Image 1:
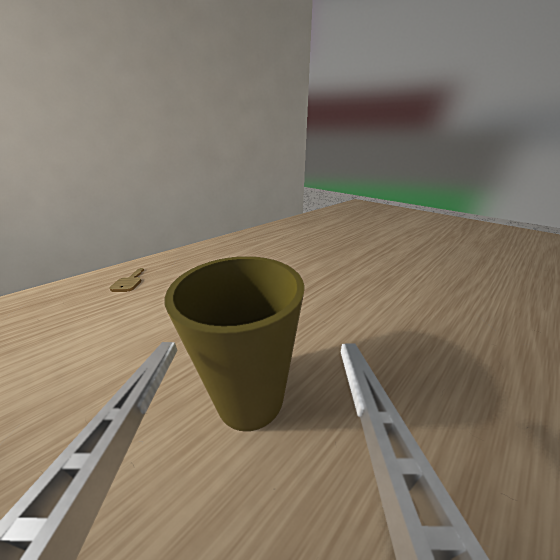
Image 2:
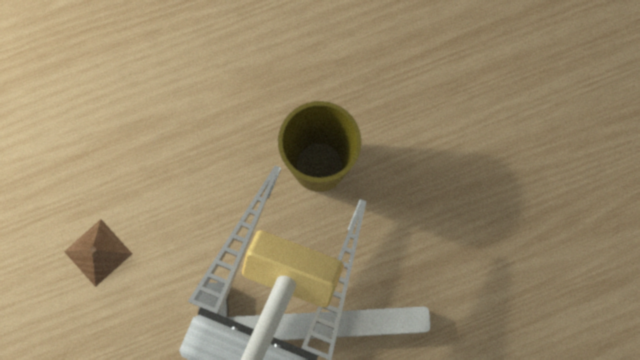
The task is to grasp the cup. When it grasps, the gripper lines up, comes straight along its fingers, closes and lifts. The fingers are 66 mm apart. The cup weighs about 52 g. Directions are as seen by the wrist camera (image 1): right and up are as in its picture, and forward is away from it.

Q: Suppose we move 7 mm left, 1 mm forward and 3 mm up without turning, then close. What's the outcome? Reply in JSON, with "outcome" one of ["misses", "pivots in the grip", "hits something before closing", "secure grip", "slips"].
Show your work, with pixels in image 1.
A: Open fingertips: (159, 338) and (322, 339)
Their height above the table: 81 mm
Way in: clear.
The fingers overlap it by 5 mm from their tips.
They meet a corner or a slope.
That's too steep for friction to hold.
Answer: {"outcome": "slips"}

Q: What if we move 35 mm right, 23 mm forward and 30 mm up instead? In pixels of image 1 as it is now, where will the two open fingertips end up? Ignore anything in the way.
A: (267, 272) and (399, 273)

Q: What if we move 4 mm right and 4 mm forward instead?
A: (190, 343) and (348, 344)

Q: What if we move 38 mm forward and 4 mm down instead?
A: (206, 334) and (323, 335)

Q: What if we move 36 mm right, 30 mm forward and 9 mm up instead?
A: (268, 313) and (393, 314)
